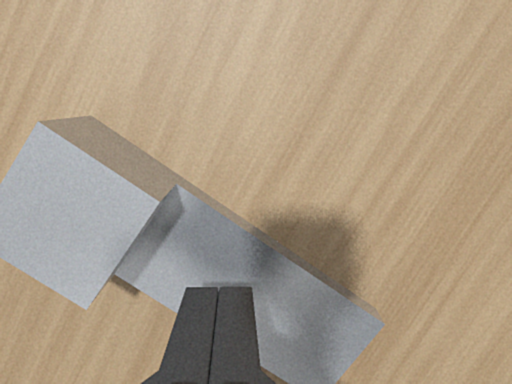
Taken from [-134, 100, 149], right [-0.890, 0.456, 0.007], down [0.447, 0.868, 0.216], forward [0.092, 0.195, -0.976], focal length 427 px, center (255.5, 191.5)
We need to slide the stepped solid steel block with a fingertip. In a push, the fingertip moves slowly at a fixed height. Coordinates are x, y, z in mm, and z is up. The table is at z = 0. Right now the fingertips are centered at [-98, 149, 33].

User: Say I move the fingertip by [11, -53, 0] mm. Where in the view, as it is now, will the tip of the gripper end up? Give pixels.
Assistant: [93, 162]

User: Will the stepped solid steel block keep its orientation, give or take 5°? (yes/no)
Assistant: no
